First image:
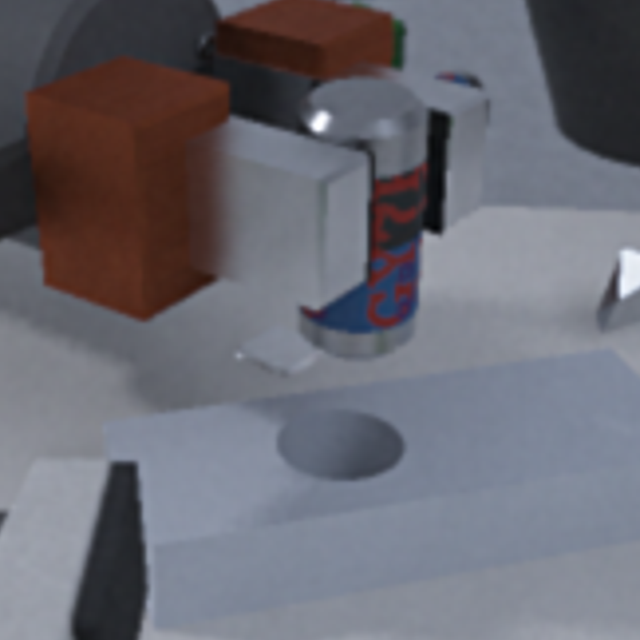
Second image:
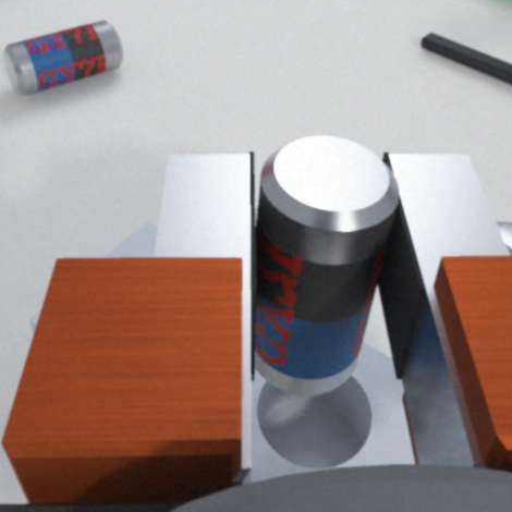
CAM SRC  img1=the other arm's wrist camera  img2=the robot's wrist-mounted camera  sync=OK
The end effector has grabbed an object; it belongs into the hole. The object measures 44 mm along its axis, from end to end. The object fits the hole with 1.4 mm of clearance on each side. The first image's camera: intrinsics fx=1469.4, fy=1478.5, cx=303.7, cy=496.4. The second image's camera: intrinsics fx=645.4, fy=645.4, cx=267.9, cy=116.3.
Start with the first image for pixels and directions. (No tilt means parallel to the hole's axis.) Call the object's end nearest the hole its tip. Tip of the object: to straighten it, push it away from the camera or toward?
Toward

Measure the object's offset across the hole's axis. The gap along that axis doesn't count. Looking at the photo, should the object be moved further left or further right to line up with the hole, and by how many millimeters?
Further left, 2.0 mm

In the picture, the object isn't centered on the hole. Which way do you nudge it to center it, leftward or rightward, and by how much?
Leftward, 2.0 mm

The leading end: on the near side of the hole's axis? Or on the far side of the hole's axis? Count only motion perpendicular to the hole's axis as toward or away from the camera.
far side

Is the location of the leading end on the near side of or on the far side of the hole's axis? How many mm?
far side, 3.4 mm

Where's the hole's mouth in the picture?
(340, 444)

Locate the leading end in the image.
(356, 333)

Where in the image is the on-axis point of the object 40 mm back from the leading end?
(362, 123)

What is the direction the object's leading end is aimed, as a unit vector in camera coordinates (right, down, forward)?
[0.00, 0.79, 0.61]

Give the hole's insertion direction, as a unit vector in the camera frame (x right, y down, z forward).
[-0.03, 0.82, 0.58]

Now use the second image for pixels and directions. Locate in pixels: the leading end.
(301, 349)

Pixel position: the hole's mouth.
(314, 410)

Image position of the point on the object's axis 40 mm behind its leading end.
(328, 191)

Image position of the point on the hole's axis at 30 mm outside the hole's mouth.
(325, 320)

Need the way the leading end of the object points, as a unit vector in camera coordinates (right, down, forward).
[-0.07, 0.82, 0.57]

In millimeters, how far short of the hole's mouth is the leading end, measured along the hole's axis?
21.6 mm

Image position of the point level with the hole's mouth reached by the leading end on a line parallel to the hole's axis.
(295, 411)

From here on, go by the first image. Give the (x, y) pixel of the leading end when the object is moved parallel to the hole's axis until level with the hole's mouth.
(351, 434)

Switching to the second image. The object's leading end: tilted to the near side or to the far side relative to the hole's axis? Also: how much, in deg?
near side, 1°
